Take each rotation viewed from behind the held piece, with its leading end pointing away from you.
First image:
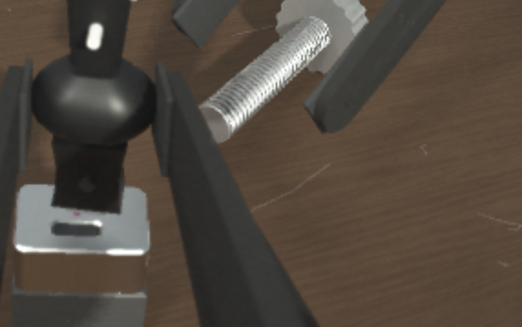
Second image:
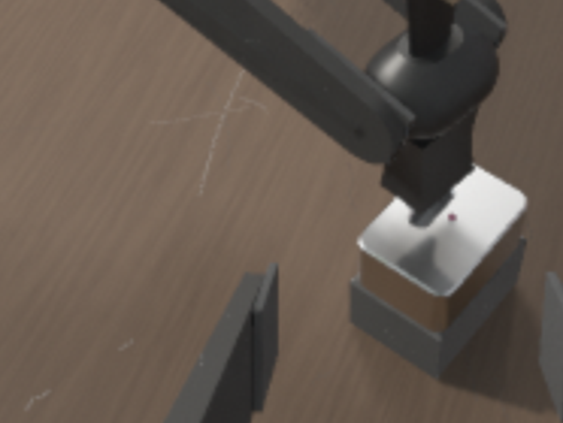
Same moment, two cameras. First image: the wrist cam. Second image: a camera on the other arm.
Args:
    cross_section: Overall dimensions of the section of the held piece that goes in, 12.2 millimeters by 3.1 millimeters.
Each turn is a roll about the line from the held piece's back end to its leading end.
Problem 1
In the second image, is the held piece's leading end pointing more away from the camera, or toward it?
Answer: away
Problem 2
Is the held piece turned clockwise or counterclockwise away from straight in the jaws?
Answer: clockwise
